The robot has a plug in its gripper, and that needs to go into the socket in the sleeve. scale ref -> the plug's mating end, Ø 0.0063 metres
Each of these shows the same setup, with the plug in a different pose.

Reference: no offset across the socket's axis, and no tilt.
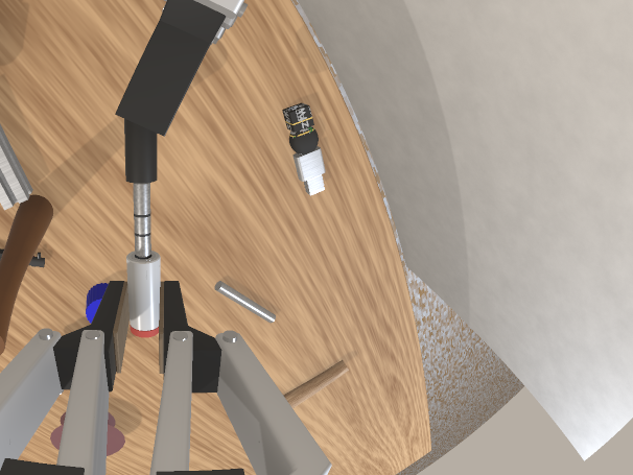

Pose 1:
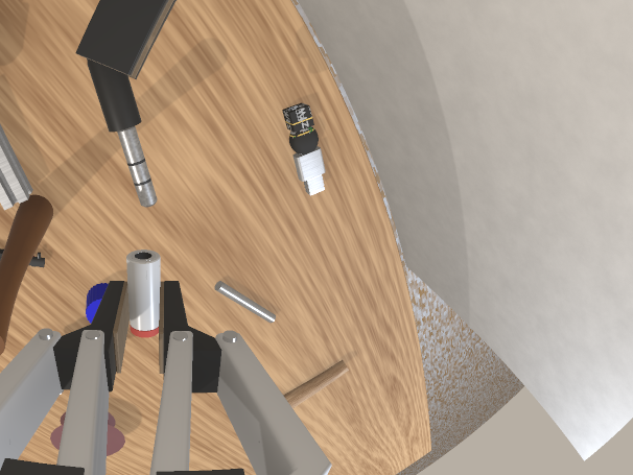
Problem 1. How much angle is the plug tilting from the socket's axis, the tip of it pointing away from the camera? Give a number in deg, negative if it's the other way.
7

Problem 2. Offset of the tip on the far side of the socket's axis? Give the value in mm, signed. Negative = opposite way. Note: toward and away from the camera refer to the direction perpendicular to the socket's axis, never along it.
-3

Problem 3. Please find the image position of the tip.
x=149, y=204

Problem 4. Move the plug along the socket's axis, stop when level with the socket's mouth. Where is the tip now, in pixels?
x=150, y=258

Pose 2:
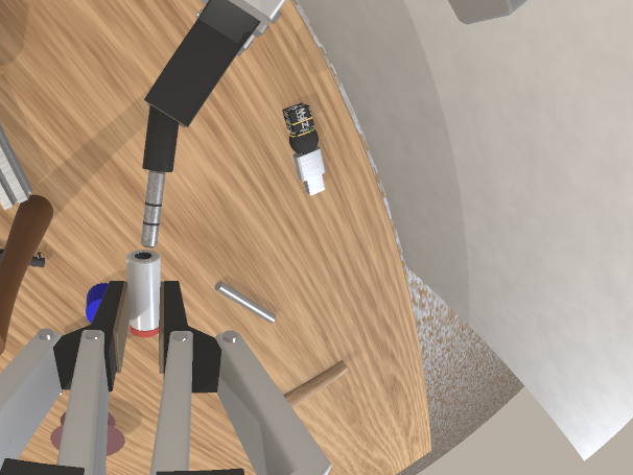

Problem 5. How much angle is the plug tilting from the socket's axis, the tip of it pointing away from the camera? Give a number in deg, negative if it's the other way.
-4

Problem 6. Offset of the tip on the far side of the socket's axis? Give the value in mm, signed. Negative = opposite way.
2

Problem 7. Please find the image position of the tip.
x=148, y=245

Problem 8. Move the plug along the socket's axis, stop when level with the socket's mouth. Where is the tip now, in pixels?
x=148, y=253

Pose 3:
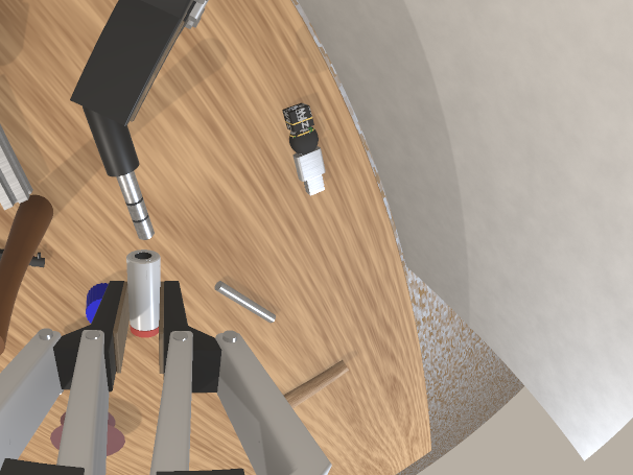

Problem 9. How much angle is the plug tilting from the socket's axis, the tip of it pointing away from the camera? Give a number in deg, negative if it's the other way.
16

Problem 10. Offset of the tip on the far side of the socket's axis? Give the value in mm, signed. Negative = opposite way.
-1

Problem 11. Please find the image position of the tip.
x=147, y=236

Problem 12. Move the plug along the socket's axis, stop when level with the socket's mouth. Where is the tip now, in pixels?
x=147, y=257

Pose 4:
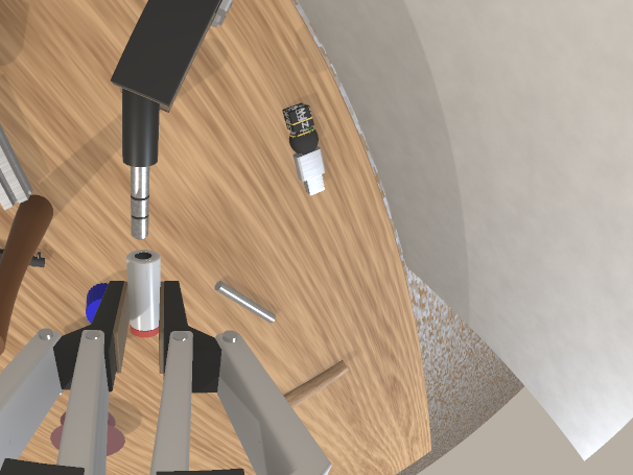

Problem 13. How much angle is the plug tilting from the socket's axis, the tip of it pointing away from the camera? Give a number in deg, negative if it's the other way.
13

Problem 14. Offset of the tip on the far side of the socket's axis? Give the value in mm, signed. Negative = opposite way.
-5

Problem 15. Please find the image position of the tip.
x=139, y=236

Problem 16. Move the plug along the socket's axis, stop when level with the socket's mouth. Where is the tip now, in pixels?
x=140, y=261

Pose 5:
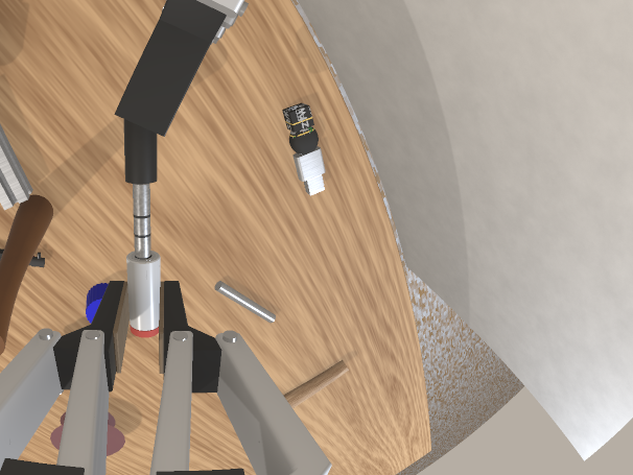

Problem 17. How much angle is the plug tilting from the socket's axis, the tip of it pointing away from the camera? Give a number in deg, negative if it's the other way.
0

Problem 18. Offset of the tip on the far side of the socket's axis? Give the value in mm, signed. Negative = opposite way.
-1

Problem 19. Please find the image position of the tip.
x=142, y=256

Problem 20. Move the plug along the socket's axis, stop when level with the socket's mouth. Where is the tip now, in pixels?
x=142, y=257

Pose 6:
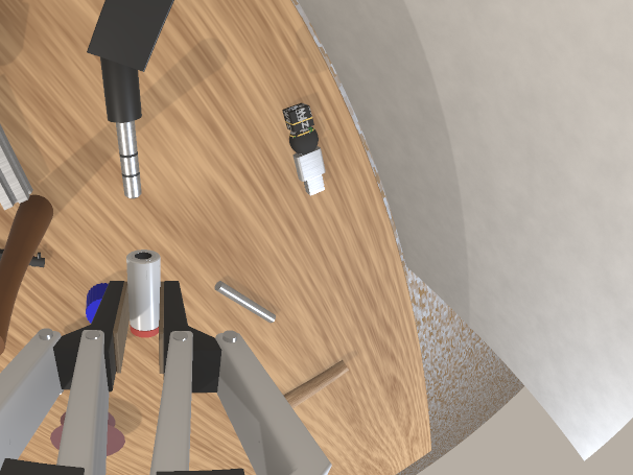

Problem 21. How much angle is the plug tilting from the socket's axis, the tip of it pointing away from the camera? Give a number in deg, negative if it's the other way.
13

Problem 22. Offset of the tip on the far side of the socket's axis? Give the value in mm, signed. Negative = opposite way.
0

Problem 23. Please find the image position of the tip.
x=133, y=195

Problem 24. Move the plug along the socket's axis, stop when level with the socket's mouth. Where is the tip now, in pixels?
x=135, y=256
